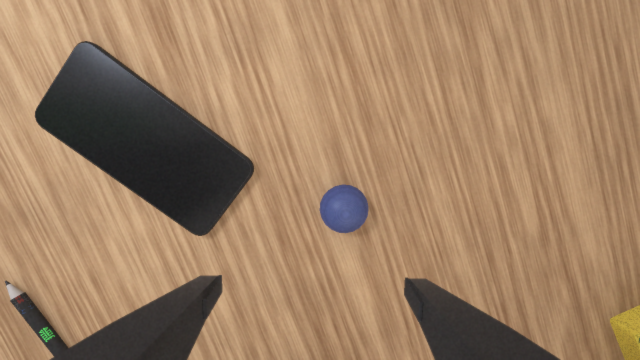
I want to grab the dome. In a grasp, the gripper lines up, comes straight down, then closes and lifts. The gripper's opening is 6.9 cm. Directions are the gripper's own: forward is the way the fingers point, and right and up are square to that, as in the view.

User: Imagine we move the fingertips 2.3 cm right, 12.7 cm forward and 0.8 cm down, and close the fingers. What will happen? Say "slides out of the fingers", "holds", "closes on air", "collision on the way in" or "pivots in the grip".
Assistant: slides out of the fingers

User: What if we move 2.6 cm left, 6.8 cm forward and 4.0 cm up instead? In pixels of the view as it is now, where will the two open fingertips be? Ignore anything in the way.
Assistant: (208, 160) and (330, 162)

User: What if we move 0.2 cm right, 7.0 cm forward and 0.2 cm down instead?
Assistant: (259, 231) and (374, 233)

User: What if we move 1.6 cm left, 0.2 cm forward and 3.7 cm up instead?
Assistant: (176, 185) and (365, 188)

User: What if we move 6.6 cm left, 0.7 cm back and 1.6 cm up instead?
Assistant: (23, 246) and (224, 249)
